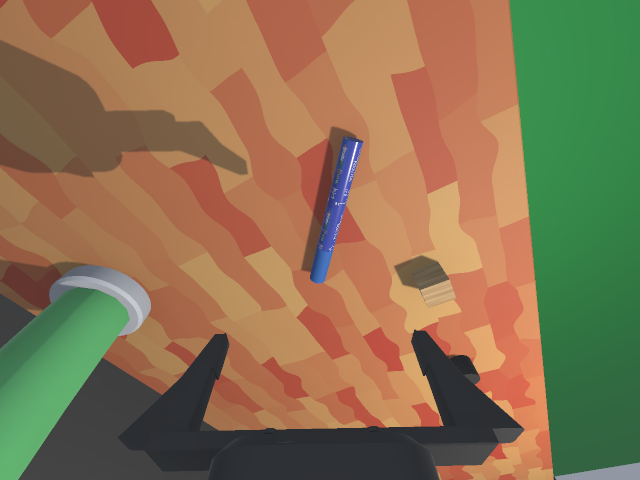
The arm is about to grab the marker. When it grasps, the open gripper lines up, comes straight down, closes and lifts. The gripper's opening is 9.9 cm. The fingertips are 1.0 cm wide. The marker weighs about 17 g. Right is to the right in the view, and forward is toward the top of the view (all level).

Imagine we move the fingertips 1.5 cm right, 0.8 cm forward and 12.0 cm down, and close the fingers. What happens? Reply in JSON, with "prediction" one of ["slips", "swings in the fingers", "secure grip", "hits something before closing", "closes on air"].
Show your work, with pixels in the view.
Open fingertips: (280, 220) and (389, 218)
Their height above the table: 0.6 cm
Way in: clear.
The fingers overlap it by 1.0 cm from their tips.
Width at the pads: 1.7 cm
Once gripped, the pads press on it about 5° from head-on.
Weight: about 17 g
Center of mass: (332, 219), 0.1 cm horizontally from the middle of where it's gripped
The pads can hold that.
Answer: {"prediction": "secure grip"}

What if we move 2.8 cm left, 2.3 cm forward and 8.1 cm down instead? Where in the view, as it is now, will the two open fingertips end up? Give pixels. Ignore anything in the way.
(215, 226) and (347, 224)

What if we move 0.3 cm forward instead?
(226, 334) and (413, 331)
